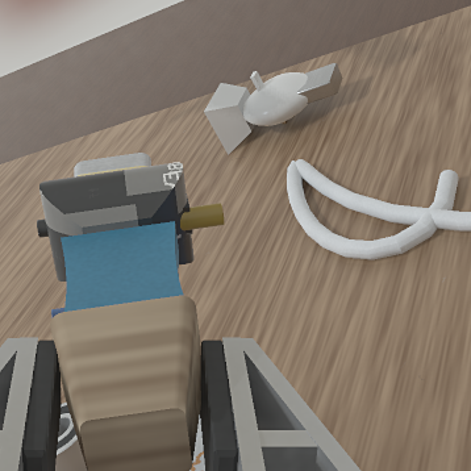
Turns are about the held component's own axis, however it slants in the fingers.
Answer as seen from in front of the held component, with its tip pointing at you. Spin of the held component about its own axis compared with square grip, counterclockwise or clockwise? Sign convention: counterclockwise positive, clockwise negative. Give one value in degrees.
-7.6

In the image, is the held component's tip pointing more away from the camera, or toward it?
away
